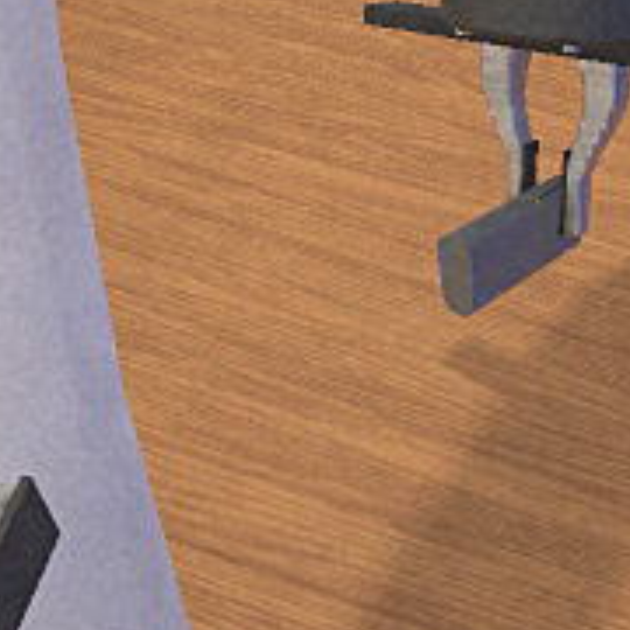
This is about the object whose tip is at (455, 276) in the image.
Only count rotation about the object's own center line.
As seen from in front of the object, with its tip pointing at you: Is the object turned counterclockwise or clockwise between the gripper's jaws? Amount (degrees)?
7.5° counterclockwise
